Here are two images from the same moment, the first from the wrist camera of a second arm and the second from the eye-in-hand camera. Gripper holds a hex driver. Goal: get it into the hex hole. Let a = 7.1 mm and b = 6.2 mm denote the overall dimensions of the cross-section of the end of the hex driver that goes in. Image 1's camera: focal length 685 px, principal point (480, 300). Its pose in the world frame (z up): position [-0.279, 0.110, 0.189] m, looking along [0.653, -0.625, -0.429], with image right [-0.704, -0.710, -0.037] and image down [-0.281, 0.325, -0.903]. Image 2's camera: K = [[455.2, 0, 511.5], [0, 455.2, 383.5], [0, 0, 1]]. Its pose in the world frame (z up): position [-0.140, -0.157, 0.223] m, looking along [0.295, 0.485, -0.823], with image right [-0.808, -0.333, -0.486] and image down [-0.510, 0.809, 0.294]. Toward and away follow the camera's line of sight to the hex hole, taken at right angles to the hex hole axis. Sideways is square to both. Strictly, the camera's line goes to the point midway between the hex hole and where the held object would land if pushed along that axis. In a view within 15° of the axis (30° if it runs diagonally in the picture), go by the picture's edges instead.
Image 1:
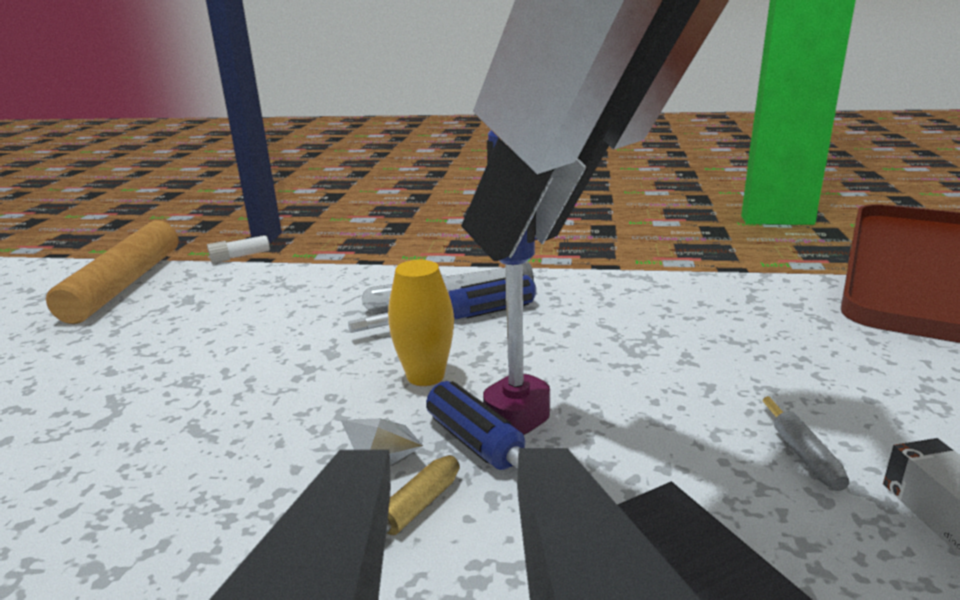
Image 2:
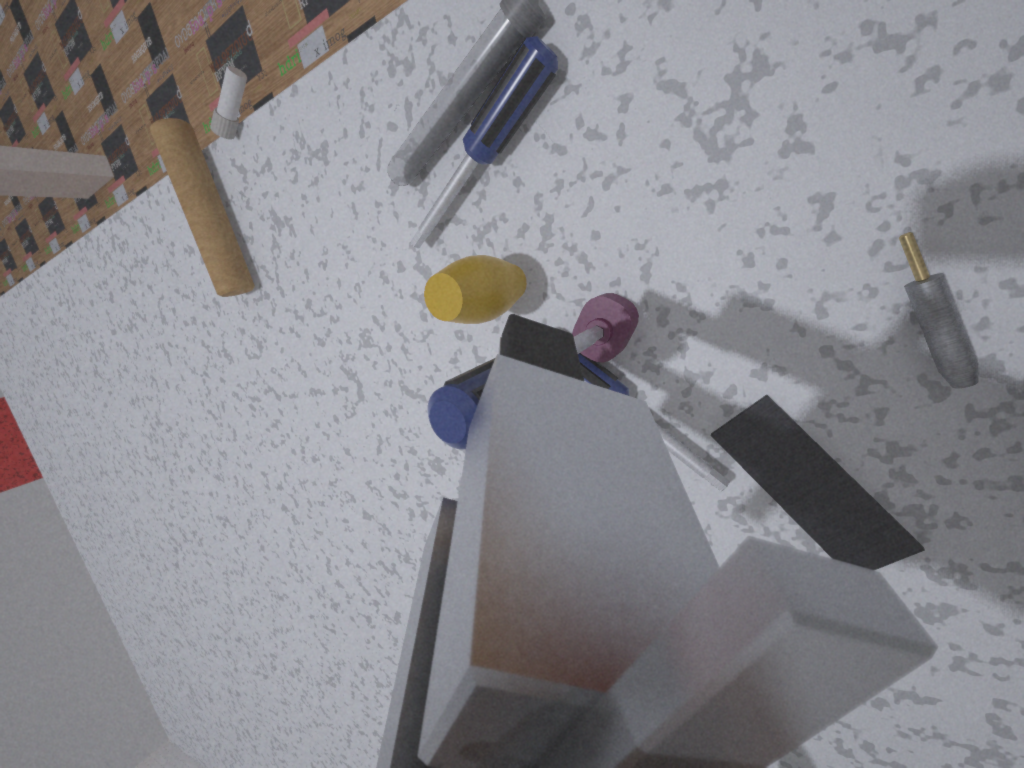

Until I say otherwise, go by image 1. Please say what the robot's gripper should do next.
It's lined up and straight, so guide it straight in.
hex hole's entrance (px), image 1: (516, 383)
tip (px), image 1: (516, 382)
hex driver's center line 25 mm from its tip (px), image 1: (515, 334)
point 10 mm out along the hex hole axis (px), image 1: (515, 364)
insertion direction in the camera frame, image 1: [0.04, 0.90, 0.43]
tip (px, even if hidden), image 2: (596, 332)
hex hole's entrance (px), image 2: (597, 332)
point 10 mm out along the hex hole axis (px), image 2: (589, 337)
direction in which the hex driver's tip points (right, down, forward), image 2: [0.49, -0.29, 0.82]
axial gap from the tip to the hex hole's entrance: 0.2 mm
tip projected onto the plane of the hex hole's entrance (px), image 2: (597, 332)
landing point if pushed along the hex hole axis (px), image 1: (516, 383)
